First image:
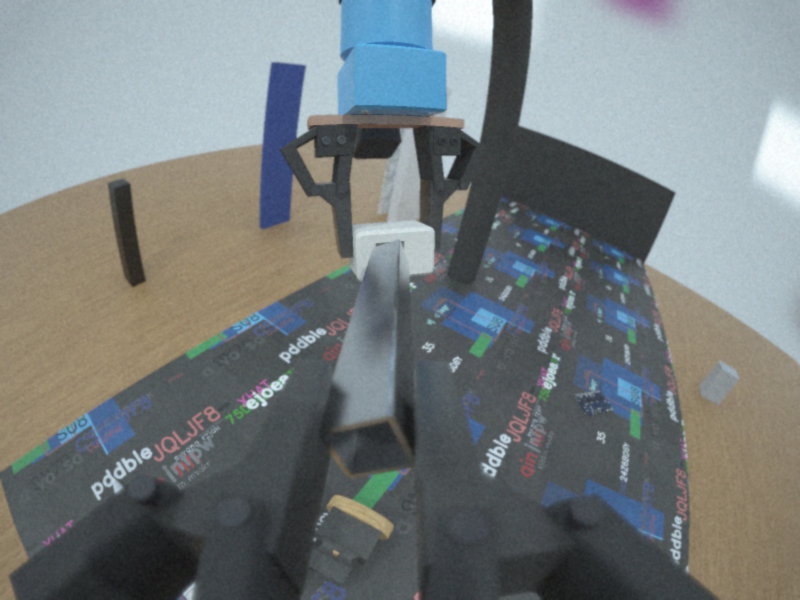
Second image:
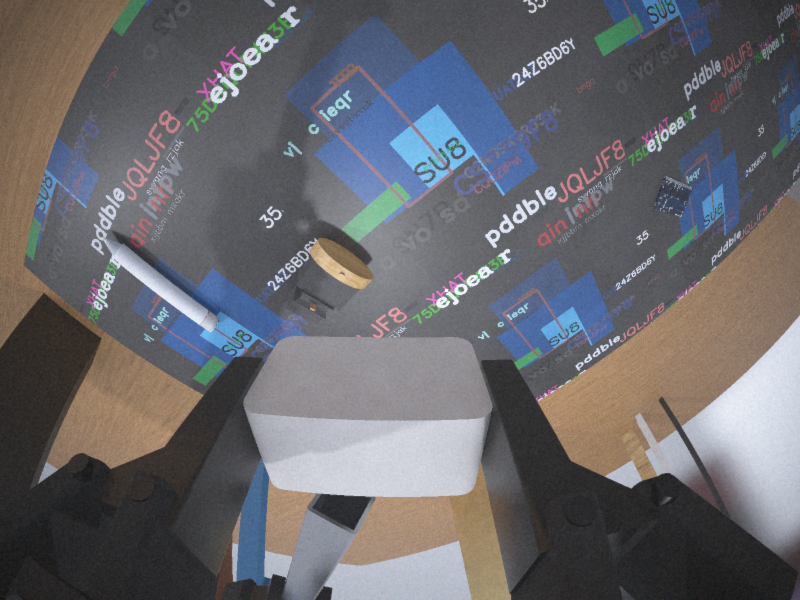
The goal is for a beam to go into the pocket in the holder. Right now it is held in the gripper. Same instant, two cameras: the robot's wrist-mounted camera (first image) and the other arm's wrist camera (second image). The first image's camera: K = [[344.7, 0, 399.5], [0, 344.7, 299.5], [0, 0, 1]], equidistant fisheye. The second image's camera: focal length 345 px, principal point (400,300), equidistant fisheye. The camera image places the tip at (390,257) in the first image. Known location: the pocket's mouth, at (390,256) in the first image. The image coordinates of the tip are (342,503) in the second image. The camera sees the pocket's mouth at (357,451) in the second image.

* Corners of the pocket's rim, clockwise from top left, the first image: (375,243), (404,240), (404,269), (376,272)
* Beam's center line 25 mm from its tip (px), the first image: (388,273)
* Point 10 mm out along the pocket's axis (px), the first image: (395,261)
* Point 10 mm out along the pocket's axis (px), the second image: (360,475)
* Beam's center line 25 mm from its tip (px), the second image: (327,537)
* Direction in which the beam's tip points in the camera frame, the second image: [0.32, -0.86, -0.39]
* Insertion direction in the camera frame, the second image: [0.00, -0.92, -0.39]
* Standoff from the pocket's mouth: 18 mm
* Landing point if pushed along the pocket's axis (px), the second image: (334,464)
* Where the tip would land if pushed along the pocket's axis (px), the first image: (381,249)
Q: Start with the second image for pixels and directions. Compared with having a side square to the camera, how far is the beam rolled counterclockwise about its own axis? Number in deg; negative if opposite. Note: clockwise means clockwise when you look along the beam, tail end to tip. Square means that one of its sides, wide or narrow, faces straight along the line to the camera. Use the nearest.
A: 6
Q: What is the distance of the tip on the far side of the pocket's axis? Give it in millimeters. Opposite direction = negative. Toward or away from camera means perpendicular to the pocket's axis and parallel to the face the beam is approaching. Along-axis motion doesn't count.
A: -3
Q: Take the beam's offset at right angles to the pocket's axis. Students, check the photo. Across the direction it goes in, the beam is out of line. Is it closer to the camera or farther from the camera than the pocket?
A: Closer
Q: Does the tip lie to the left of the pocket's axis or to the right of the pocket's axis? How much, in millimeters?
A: 6 mm left
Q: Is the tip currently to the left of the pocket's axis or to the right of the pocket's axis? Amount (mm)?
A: 6 mm left
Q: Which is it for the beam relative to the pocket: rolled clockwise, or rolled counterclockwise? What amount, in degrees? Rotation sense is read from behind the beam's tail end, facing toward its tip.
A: 19° counterclockwise
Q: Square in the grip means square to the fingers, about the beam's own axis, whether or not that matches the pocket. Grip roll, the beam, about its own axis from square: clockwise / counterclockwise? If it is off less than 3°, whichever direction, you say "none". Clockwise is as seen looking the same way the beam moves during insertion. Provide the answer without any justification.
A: Counterclockwise
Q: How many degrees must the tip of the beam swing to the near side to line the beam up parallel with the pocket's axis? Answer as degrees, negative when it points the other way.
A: -6
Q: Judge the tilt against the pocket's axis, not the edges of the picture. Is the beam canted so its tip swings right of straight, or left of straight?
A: Right
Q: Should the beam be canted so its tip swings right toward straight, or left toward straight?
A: Left
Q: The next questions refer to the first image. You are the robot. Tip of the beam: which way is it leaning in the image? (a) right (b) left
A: a
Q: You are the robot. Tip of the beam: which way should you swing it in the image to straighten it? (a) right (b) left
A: b
